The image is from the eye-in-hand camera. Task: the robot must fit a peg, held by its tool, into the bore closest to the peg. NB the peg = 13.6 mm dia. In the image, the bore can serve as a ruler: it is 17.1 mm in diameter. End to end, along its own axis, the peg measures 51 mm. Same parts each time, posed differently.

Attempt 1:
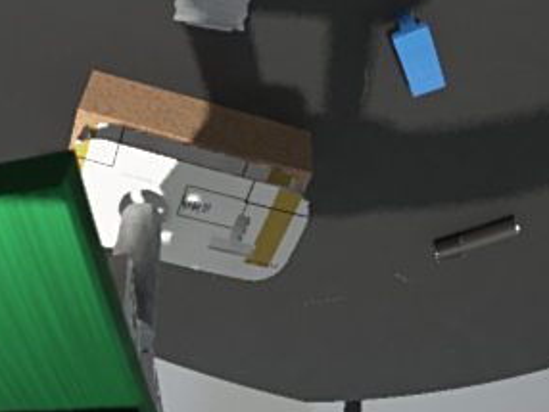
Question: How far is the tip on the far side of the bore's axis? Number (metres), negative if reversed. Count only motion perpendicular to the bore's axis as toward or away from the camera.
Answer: 0.0000
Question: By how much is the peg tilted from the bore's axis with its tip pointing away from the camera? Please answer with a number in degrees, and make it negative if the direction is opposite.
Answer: 0
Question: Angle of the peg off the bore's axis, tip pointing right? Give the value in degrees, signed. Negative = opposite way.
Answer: 0
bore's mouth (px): (142, 211)
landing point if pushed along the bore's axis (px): (142, 211)

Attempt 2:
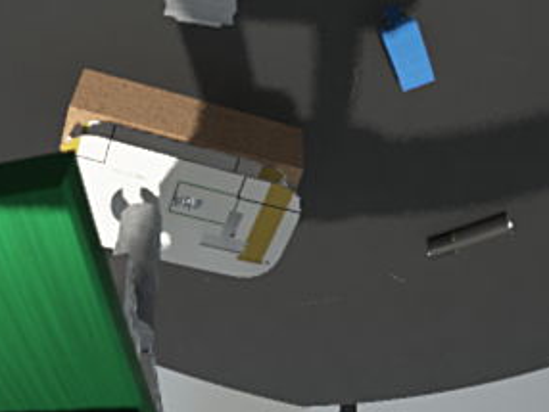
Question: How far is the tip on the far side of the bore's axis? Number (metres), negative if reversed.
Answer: 0.0008
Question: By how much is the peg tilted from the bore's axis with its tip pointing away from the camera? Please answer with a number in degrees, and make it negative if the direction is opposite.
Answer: -1
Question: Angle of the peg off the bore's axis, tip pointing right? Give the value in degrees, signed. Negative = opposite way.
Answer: 1
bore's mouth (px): (134, 208)
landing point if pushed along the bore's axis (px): (142, 211)

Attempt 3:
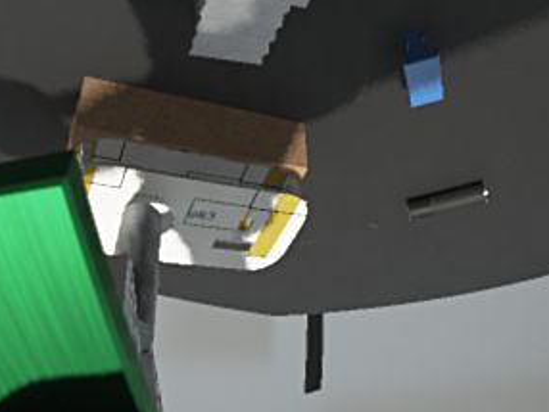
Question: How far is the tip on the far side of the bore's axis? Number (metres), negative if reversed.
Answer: -0.0064
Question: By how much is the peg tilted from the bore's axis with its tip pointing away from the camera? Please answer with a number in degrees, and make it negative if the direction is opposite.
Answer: 12
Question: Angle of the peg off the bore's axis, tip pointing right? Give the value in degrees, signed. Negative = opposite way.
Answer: 7
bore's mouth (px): (150, 223)
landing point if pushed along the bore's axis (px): (141, 210)

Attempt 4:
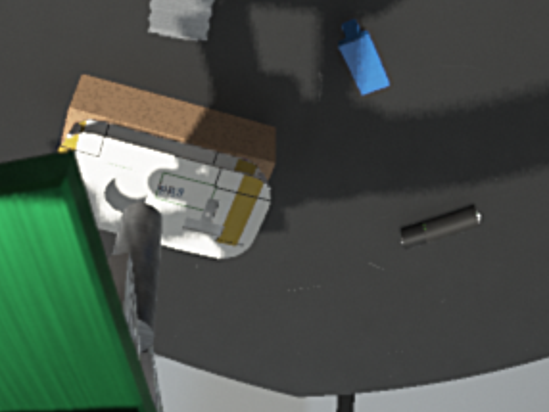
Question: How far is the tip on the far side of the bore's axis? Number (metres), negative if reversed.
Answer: -0.0079
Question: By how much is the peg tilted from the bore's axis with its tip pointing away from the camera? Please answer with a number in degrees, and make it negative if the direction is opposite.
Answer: 0
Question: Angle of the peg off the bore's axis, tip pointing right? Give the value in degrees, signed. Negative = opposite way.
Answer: 1
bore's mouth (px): (125, 195)
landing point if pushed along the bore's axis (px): (145, 180)

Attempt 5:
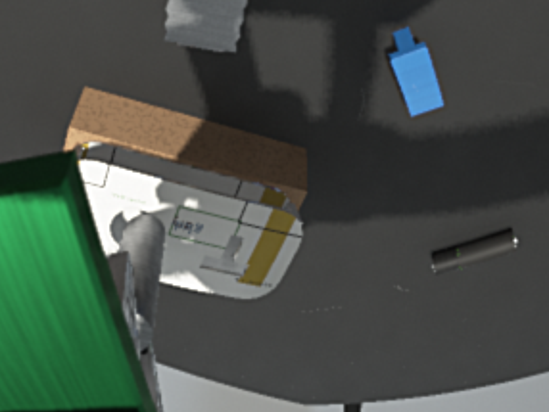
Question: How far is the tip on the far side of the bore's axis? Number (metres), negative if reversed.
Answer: -0.0009
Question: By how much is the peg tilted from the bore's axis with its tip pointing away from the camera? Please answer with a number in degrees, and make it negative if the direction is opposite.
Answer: 6
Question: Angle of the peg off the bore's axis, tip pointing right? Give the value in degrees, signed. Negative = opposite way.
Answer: 2
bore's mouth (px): (134, 231)
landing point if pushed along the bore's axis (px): (145, 230)

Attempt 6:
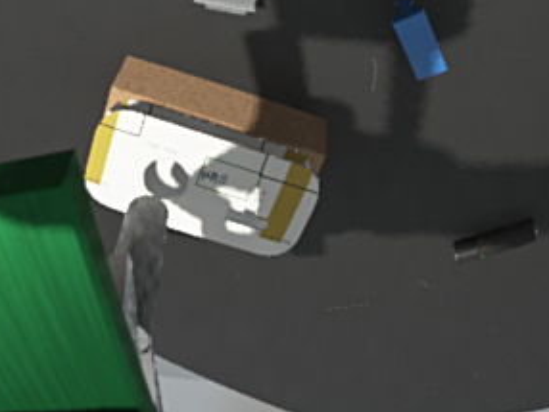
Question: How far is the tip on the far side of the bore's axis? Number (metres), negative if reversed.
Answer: 0.0015
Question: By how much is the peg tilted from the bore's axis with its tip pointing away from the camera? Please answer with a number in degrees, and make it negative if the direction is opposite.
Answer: -6
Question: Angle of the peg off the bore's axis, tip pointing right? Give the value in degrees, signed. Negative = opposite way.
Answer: -5
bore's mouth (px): (165, 180)
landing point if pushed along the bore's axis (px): (158, 182)
